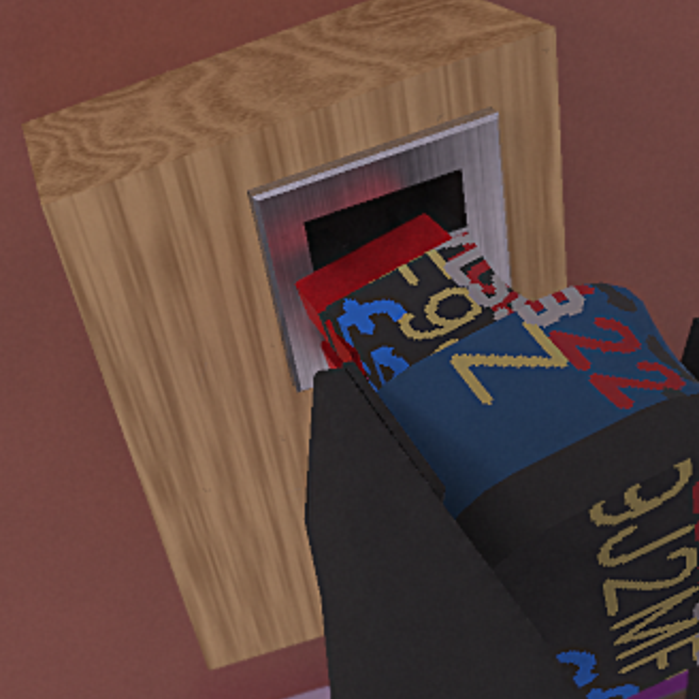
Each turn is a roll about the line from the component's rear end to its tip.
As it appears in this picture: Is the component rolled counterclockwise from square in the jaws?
Yes
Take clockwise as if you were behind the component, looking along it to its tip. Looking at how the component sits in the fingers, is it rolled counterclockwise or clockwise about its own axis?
Counterclockwise
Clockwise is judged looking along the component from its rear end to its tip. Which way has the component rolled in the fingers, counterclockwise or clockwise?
Counterclockwise
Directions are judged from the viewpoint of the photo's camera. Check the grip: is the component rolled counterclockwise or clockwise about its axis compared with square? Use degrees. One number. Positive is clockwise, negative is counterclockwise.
-23
